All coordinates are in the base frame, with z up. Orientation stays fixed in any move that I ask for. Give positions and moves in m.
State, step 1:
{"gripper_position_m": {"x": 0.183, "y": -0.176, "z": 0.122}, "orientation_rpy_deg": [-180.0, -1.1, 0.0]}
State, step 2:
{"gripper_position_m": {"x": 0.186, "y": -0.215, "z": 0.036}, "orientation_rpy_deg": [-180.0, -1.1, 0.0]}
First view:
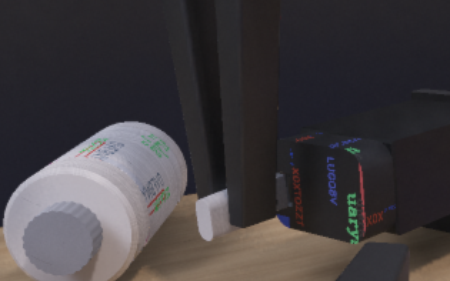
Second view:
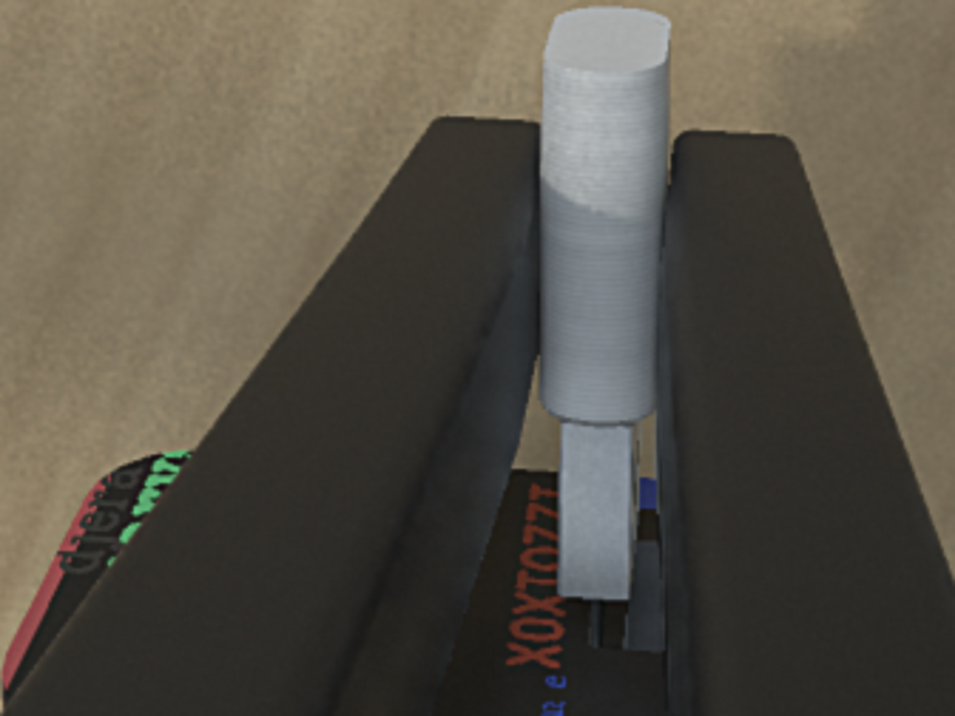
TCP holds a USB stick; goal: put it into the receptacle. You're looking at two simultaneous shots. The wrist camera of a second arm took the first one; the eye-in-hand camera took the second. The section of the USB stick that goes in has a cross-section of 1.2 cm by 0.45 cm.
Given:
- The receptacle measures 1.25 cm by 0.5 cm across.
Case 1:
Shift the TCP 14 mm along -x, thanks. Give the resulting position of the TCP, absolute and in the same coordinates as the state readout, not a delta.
{"x": 0.172, "y": -0.215, "z": 0.036}

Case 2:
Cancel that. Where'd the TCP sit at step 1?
{"x": 0.183, "y": -0.176, "z": 0.122}
